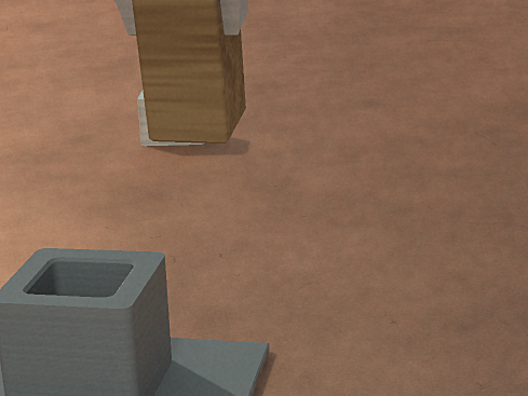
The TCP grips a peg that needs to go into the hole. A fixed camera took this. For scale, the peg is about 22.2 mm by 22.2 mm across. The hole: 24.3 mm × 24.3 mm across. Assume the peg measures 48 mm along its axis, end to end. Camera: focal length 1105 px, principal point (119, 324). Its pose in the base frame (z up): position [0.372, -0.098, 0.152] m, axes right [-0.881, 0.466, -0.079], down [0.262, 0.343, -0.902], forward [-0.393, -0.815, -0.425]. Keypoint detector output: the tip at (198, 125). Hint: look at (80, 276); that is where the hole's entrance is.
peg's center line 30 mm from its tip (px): (188, 19)
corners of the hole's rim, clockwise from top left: (53, 257), (135, 261), (110, 296), (23, 292)
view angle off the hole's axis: 68°
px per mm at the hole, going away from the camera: 1.4
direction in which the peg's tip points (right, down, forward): [0.13, 0.81, 0.57]
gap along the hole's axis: 3.40 cm
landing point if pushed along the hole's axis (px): (204, 241)
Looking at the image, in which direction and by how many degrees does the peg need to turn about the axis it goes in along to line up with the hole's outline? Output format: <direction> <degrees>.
counterclockwise 3
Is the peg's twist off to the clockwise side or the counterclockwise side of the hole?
clockwise
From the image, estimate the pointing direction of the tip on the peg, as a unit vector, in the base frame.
[-0.12, -0.13, -0.98]
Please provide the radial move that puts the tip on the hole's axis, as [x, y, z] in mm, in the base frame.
[39.9, 0.7, 0.0]
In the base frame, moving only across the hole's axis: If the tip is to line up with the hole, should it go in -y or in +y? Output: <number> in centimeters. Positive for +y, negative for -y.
+0.07
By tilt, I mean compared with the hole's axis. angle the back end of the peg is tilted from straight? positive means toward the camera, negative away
+10°
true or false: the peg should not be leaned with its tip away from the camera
true
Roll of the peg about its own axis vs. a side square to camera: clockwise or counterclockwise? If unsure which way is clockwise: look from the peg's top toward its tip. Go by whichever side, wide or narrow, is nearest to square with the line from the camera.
clockwise
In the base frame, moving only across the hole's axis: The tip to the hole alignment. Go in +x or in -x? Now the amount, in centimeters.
+x, 3.99 cm
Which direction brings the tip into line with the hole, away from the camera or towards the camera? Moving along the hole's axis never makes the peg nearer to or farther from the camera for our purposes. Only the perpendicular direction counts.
towards
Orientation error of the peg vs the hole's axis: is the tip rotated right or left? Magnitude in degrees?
right, 3°
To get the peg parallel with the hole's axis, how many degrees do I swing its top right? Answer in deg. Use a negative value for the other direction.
+3
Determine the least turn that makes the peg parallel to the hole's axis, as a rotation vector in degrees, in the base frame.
[7, -7, 0]
